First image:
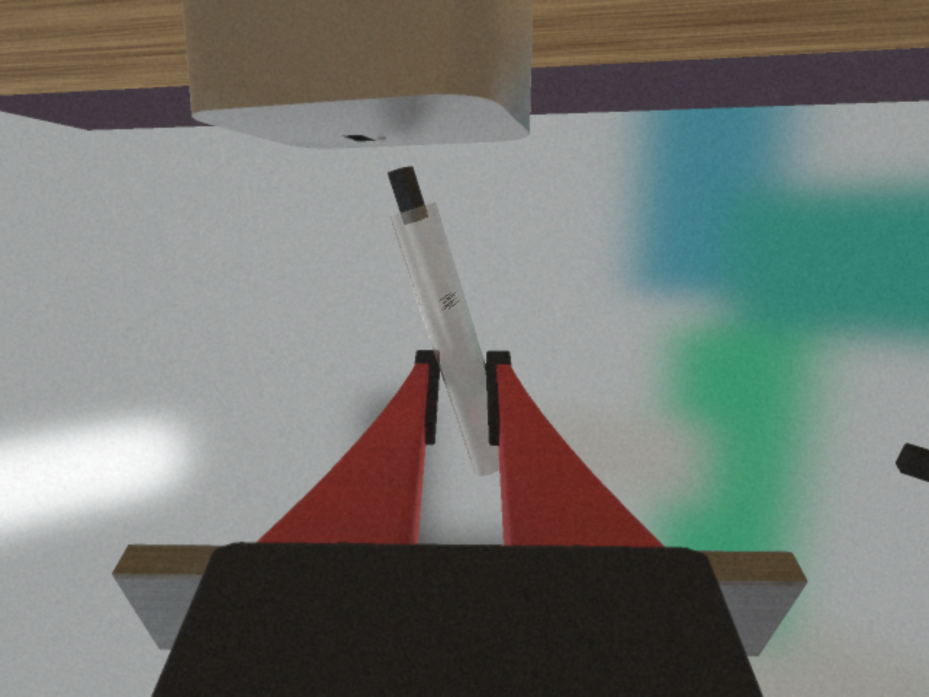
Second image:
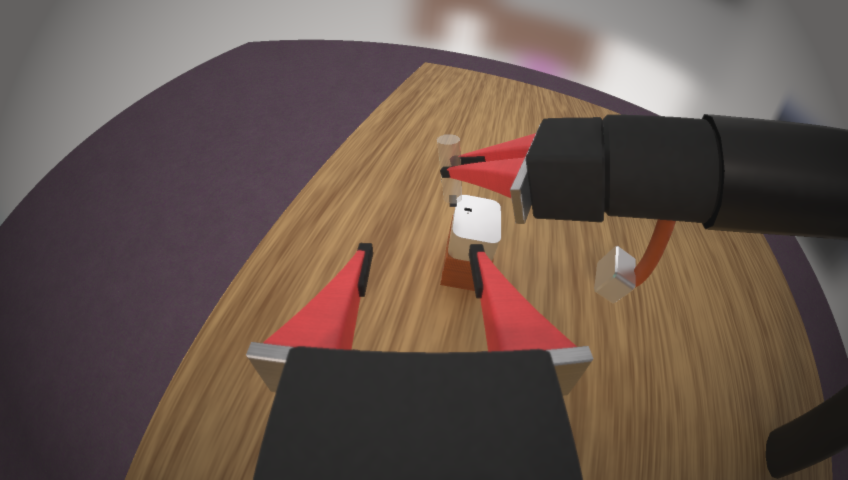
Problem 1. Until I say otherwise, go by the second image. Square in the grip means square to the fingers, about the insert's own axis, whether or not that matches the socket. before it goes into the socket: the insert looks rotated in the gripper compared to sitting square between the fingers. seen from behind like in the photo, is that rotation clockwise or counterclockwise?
counterclockwise

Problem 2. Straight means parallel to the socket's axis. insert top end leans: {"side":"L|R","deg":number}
{"side":"L","deg":8.1}

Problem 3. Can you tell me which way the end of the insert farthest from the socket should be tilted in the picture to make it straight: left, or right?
Right

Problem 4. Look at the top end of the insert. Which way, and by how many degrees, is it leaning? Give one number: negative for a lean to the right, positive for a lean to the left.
+8.1°

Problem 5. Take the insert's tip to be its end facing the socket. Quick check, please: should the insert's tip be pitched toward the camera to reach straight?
Yes

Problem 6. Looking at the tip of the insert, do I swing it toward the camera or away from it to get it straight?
Toward

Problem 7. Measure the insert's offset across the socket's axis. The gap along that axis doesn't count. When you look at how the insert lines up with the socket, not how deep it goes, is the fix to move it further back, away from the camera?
Yes

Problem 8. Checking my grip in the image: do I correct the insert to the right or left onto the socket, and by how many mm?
Right, 14 mm
